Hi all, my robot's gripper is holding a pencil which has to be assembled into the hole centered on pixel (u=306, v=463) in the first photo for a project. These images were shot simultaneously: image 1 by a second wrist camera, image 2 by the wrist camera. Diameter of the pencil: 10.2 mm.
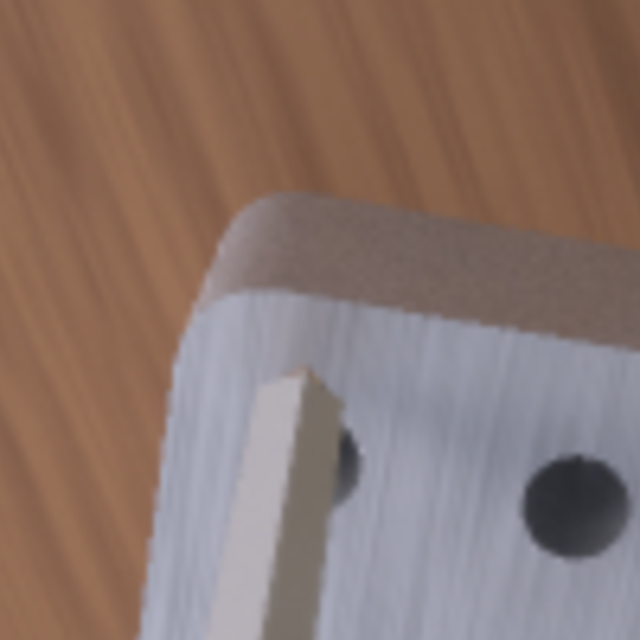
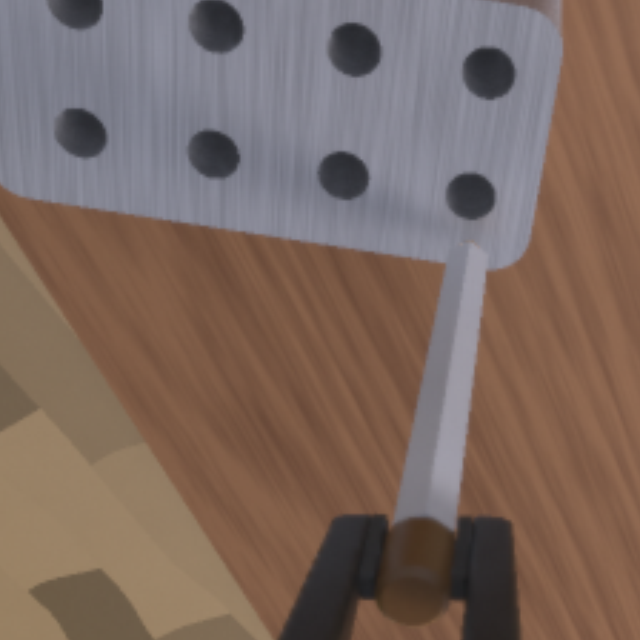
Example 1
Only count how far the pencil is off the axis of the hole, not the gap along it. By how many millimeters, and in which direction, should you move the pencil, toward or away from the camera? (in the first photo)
10.3 mm away from the camera

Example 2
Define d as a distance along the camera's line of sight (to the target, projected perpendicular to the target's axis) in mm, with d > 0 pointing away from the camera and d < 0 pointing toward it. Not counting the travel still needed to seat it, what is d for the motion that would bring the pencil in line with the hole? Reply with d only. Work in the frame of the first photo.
10.3

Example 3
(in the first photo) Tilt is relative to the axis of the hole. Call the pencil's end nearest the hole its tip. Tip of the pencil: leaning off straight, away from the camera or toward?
Toward

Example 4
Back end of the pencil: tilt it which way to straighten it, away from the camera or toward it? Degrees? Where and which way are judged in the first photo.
Toward the camera, 5°

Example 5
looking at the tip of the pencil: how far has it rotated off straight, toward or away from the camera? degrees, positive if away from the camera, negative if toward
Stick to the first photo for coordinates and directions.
-5°
